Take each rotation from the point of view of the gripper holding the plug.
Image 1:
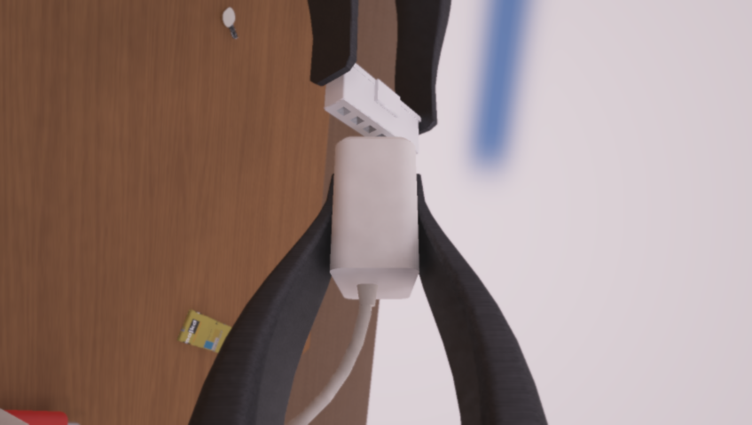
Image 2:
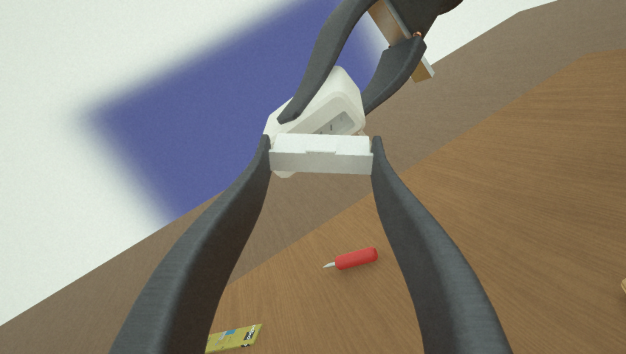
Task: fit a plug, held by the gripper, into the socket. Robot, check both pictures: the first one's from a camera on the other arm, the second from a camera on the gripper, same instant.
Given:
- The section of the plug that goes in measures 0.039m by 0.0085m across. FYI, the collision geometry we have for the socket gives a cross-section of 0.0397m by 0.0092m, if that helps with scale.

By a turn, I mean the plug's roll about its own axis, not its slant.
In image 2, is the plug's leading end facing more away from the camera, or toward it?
away
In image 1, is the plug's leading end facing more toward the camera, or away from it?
toward
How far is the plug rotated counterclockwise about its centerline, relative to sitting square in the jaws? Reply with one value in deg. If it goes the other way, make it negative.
0
